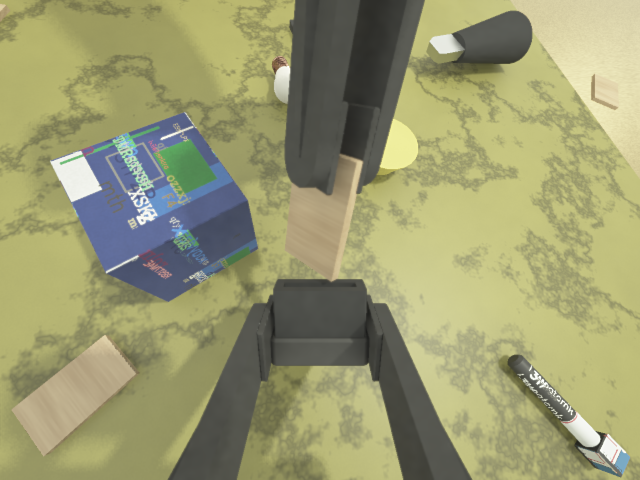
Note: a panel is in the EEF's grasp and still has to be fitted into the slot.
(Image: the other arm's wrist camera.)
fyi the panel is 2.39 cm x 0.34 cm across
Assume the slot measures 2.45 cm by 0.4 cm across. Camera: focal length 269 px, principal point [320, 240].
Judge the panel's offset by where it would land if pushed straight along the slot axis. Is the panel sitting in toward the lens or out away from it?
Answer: out
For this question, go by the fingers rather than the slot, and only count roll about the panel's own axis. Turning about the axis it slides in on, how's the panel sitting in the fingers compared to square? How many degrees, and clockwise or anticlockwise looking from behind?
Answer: 17 degrees anticlockwise
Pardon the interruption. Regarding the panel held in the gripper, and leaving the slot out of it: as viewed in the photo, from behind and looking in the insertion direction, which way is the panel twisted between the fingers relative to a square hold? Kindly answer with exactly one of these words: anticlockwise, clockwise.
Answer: anticlockwise
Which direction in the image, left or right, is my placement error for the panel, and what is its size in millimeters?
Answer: Left, 3.6 mm
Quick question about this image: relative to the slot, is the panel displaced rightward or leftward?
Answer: It's displaced leftward.
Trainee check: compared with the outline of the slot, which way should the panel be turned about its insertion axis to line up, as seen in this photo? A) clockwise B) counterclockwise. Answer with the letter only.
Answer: B
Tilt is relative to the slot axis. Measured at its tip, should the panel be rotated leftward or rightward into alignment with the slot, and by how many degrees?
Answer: Rightward, 9°
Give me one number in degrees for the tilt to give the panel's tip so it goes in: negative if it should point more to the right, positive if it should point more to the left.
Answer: -9°
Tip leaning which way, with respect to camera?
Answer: Away from the camera.
